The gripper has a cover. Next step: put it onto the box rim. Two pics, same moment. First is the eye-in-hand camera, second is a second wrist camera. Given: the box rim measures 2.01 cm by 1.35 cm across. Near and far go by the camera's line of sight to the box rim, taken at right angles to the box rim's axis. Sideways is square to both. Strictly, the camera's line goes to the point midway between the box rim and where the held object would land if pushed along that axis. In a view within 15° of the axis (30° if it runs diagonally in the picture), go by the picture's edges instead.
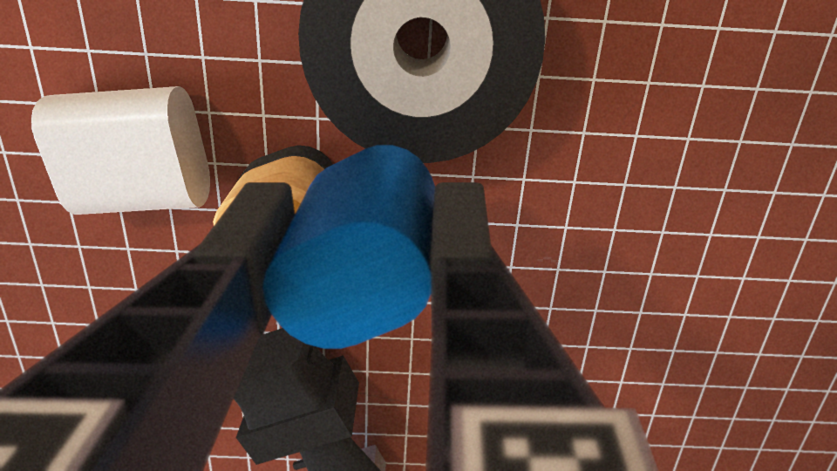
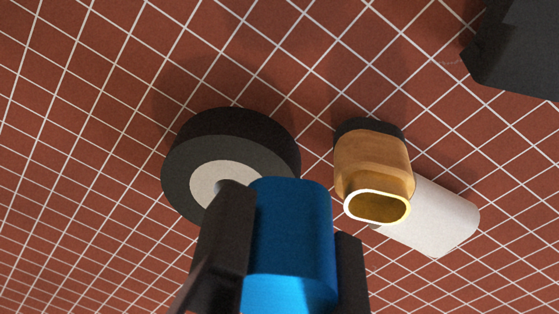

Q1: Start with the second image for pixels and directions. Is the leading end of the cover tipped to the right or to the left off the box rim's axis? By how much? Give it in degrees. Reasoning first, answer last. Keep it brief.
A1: Leading end at x=287, y=200
30 mm back along its center line: x=282, y=290
If it were straight, that would be at x=277, y=289
The difference has a component of 5.0 px to the right
At about 4.1 px/mm, that's 5.0 / 4.1 = 1.2 mm
Its rear end leans asin(1.2 / 30) = 2° that way, so its leading end points to the left
Final answer: 2° left
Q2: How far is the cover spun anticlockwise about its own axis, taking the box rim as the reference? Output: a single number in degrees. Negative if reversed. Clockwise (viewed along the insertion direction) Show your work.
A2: Across its leading end, its midline runs from x=243, y=196 to x=330, y=205
Matched to the box rim, that would run from x=244, y=192 to x=329, y=208
So it's rolled about 7° anticlockwise
Final answer: 7
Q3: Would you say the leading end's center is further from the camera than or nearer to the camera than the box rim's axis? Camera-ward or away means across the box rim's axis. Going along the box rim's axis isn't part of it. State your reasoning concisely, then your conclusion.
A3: The second image: leading end at x=287, y=200, box rim at x=376, y=208
The first image: leading end at x=371, y=199, box rim at x=259, y=247
Let g be the gap along the axis, d the offset away from the second image's camera, and s the offset to the right in the second image
s ≈ -26.7 mm
In the second image it looks -4.7 mm out along the axis: 0.73 g + 0.68 d + 0.1 s = -4.7
In the first image it looks 15.2 mm across the axis (right is positive): -0.92 d - 0.39 s = 15.2
Solving: g = 2.1 mm, d = -5.2 mm
Final answer: Nearer
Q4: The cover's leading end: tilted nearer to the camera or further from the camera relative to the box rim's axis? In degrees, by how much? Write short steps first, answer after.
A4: If it were straight, the cover would be seen about 46° from end-on
It's seen about 46° from end-on
Its rear end leans 46 - 46 = 0°
Final answer: 0°
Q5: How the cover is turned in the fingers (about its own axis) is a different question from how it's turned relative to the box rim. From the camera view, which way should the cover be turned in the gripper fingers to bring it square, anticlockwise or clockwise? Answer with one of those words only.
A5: clockwise
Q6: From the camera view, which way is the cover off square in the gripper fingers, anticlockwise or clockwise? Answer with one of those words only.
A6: anticlockwise
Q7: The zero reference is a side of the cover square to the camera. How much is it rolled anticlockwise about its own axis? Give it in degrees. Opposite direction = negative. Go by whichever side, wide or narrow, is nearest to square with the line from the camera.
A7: -4
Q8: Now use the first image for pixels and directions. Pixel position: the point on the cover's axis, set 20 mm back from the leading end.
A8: x=357, y=249
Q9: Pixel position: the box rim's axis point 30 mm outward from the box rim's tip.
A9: x=216, y=334
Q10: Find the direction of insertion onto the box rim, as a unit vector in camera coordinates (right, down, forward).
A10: [0.00, -0.47, 0.88]
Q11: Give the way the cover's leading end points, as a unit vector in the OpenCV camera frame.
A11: [0.04, -0.48, 0.88]
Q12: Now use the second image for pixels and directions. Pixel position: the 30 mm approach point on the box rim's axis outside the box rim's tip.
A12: x=388, y=297
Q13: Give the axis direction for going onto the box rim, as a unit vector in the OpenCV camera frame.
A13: [0.09, -0.64, 0.77]
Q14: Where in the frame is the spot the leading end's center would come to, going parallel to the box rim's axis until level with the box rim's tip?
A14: x=287, y=195
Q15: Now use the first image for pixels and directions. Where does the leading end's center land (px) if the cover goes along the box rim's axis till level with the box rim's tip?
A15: x=371, y=194
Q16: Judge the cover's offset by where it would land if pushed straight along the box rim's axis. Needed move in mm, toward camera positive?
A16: -20.5 mm
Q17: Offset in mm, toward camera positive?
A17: 20.5 mm
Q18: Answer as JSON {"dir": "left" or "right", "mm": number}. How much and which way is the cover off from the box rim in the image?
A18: {"dir": "right", "mm": 18.0}
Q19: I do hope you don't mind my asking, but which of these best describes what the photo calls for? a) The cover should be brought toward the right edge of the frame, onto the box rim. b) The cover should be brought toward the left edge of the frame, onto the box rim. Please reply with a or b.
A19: b
